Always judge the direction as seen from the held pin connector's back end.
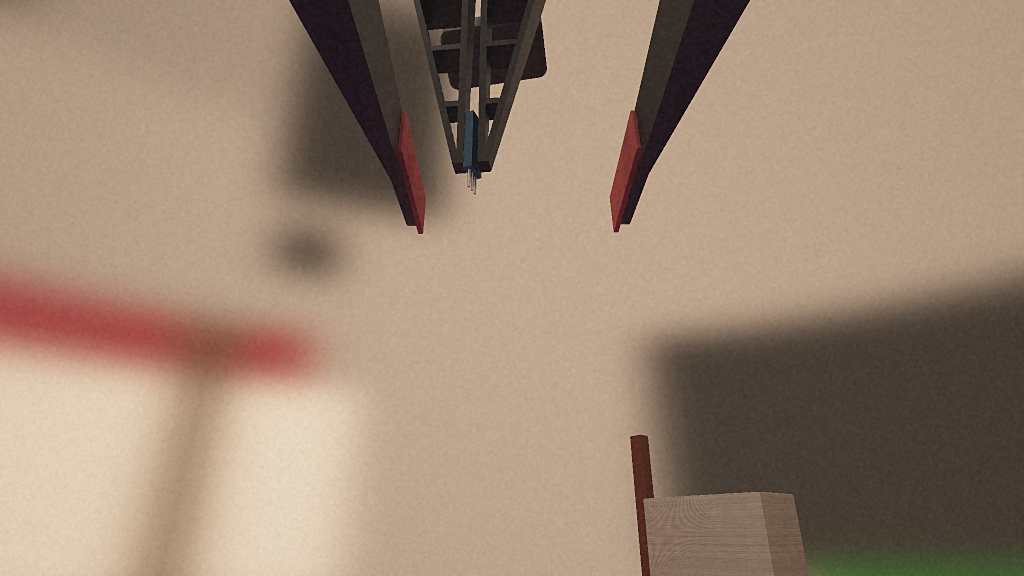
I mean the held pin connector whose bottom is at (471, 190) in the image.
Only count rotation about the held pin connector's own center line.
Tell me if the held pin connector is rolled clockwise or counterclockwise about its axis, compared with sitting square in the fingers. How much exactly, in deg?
Clockwise, 16°

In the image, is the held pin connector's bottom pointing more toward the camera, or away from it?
Toward
